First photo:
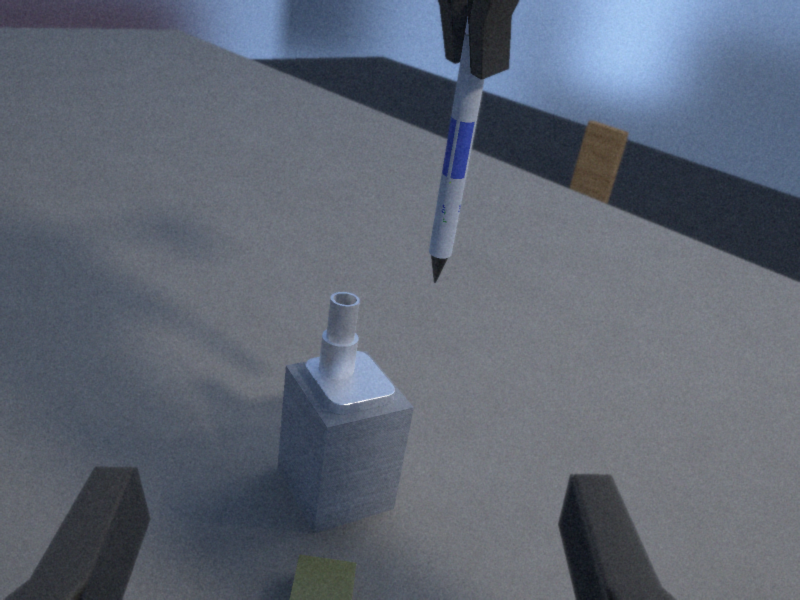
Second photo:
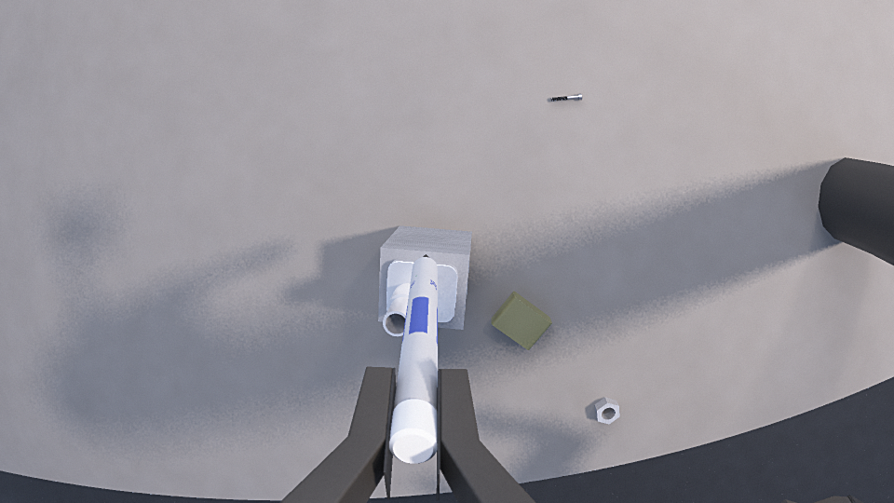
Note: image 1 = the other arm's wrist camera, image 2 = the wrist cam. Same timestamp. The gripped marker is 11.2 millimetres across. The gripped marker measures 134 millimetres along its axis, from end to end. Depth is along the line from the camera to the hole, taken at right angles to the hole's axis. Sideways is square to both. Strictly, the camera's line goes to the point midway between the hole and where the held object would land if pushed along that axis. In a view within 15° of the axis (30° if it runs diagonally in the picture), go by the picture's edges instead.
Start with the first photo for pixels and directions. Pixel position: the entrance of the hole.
[345, 299]
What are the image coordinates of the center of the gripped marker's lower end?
[434, 282]
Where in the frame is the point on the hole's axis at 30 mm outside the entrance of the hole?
[352, 244]
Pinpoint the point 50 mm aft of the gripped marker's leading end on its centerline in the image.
[450, 193]
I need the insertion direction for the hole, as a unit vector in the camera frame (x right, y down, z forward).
[-0.15, 0.87, 0.47]
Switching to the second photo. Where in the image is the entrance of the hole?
[396, 323]
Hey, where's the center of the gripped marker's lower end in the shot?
[426, 255]
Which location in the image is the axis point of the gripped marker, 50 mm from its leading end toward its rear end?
[422, 299]
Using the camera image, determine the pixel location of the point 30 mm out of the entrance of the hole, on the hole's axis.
[385, 347]
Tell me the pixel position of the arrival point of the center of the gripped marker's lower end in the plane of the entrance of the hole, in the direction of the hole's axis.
[428, 249]
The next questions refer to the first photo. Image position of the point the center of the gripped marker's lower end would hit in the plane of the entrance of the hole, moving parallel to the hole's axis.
[430, 302]
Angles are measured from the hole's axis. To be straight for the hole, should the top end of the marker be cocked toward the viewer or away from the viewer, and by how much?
Away from the viewer, 7.2°
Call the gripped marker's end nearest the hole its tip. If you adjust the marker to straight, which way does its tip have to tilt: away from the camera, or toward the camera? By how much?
Toward the camera, 7.2 degrees
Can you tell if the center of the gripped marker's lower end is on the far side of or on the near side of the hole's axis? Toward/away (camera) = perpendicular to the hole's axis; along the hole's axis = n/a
far side
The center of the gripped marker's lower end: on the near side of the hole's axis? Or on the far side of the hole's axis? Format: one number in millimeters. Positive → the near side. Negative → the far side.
-10.1
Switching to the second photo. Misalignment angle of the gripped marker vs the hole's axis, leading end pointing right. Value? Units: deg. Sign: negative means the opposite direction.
-6.7
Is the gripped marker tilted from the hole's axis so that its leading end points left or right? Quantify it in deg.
left, 6.7 deg
